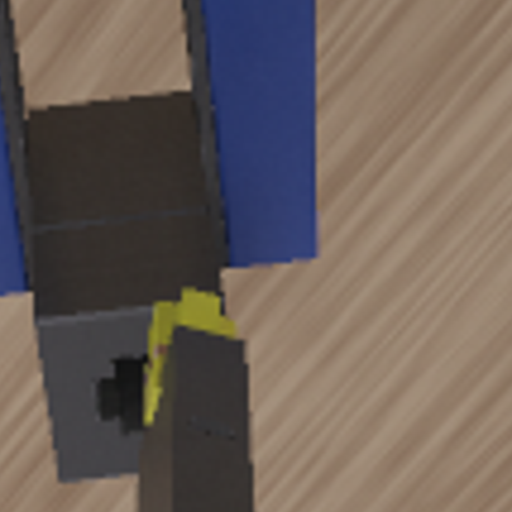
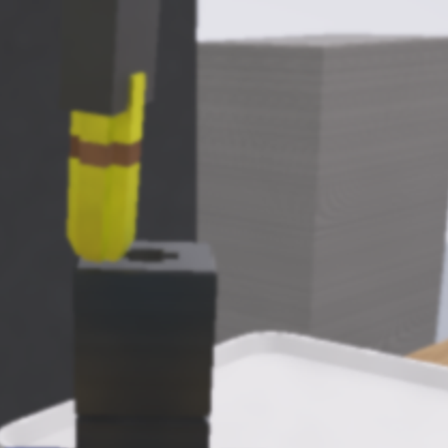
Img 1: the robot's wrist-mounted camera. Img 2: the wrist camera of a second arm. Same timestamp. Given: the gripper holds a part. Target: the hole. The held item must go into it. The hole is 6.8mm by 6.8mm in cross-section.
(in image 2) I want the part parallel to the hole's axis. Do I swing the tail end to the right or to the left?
Left
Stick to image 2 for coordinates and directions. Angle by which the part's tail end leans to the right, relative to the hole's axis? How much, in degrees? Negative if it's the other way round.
3
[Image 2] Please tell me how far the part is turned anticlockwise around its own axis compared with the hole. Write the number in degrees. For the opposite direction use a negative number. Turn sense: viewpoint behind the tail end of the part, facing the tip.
-21
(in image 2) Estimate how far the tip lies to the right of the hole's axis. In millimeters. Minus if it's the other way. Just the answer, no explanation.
-4.9
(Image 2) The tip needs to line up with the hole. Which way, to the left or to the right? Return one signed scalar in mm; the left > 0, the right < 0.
-4.9
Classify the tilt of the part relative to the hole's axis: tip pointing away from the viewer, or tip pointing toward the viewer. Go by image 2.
Away
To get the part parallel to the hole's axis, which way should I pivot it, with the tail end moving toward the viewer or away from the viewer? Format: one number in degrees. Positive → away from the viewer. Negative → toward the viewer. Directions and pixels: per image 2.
6
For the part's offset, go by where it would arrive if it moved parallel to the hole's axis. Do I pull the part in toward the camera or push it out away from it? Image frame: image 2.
Push it out away from the camera, 6.5 mm.
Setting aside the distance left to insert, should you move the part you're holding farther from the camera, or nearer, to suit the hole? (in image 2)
Farther
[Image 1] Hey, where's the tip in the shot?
[191, 319]
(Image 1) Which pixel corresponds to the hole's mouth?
[140, 395]
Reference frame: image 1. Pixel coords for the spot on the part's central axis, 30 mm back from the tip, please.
[191, 492]
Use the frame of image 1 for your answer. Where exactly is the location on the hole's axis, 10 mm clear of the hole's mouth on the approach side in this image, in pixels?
[146, 460]
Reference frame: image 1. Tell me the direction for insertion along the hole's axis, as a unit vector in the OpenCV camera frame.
[-0.08, -0.62, 0.78]
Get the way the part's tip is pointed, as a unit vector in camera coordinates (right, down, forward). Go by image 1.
[-0.01, -0.54, 0.84]
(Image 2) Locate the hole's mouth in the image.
[146, 254]
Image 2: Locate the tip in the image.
[99, 255]
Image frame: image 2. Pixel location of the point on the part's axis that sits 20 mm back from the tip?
[110, 45]
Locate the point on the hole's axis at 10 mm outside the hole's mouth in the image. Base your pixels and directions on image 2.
[147, 158]
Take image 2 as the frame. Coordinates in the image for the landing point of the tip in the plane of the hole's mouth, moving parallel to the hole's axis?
[99, 267]
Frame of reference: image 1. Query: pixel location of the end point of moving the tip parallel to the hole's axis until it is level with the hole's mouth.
[190, 312]
